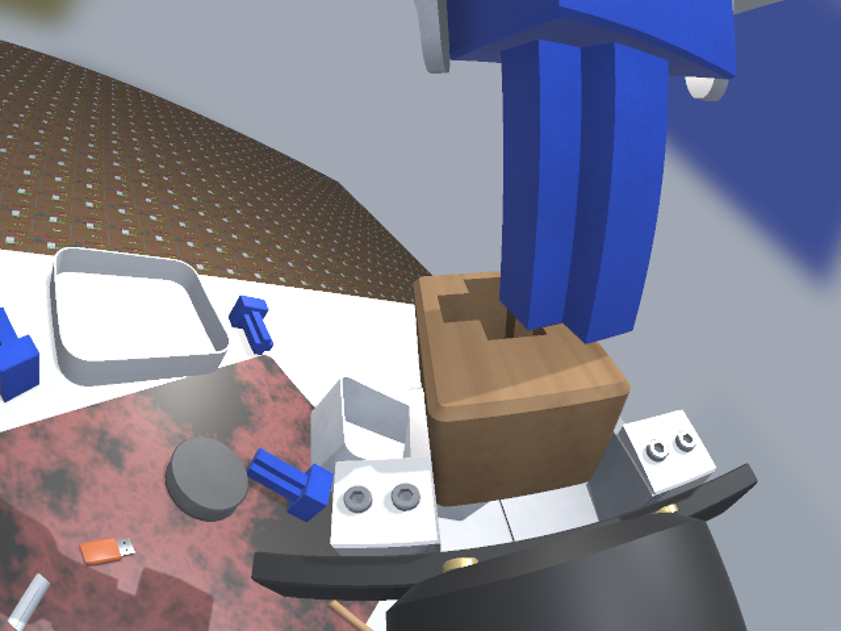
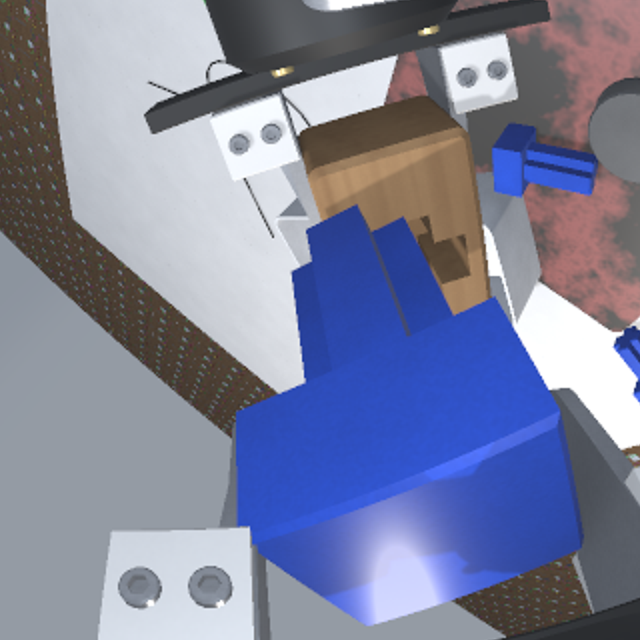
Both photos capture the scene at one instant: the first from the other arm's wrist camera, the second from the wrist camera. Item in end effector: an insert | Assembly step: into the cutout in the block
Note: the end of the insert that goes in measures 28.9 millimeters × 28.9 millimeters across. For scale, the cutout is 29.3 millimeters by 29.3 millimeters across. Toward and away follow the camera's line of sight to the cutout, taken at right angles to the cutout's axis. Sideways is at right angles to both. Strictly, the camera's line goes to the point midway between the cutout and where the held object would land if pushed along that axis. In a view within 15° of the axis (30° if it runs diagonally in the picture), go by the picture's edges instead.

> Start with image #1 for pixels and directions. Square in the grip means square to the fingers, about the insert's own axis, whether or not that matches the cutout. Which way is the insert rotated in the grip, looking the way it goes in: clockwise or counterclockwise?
counterclockwise
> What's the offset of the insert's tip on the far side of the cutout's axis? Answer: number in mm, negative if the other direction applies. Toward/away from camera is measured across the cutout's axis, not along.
-4
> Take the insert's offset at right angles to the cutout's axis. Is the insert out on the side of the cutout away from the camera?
No
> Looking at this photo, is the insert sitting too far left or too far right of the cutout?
It's sitting too far right.
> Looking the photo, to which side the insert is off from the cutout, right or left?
Right
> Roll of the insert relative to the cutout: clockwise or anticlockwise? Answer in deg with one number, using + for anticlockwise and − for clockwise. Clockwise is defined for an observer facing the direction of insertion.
+11
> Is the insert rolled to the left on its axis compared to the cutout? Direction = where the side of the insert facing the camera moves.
No
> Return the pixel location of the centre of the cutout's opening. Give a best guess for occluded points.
(500, 303)
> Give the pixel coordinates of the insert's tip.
(568, 307)
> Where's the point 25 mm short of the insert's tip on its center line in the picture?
(582, 194)
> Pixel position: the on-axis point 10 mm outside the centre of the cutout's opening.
(502, 265)
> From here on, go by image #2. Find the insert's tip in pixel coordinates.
(357, 261)
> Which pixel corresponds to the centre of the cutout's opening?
(413, 271)
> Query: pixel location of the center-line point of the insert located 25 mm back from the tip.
(377, 328)
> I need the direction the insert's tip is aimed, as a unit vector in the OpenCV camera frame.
[-0.08, -0.59, 0.81]
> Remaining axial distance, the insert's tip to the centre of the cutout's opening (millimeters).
3 mm
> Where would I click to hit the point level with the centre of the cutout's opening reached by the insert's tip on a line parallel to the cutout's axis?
(354, 254)
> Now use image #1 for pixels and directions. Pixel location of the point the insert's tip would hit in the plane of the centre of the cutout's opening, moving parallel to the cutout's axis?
(566, 320)
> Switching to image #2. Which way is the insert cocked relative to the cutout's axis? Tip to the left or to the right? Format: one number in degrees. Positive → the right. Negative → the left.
0
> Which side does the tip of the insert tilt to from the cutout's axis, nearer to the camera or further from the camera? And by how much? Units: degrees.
0°
